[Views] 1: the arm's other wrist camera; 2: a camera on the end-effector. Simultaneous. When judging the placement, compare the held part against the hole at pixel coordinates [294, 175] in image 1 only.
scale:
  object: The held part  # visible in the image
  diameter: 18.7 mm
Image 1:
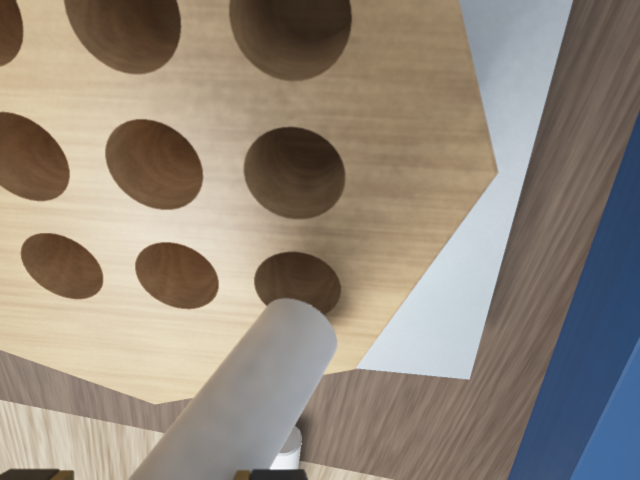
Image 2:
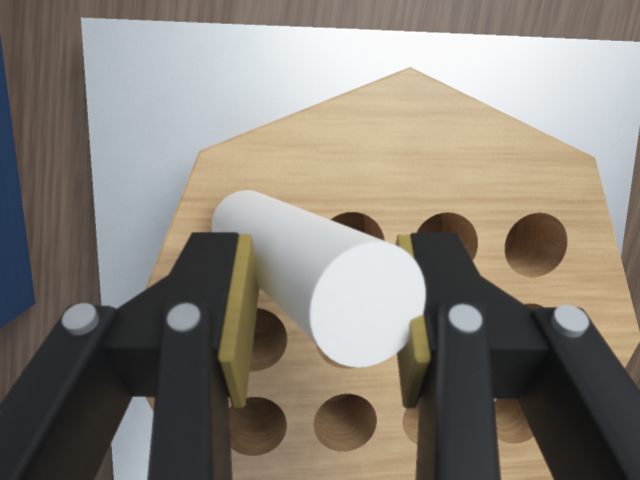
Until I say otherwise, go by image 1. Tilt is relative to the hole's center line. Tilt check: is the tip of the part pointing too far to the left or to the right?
right
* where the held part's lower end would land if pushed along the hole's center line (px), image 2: [246, 221]
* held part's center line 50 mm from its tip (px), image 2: [317, 271]
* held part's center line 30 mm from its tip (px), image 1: [228, 436]
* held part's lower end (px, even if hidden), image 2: [245, 224]
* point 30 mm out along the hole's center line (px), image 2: [249, 390]
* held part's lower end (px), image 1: [301, 328]
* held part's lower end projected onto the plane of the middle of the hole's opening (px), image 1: [305, 311]
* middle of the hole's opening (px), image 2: [253, 340]
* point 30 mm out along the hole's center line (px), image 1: [260, 270]
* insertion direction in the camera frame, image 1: [0.12, -0.57, 0.82]
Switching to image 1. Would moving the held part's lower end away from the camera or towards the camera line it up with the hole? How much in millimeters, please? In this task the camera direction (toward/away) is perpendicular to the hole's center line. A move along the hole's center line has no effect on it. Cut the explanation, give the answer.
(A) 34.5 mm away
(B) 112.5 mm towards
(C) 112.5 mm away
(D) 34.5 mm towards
D
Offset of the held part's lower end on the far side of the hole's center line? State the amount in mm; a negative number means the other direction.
34.5
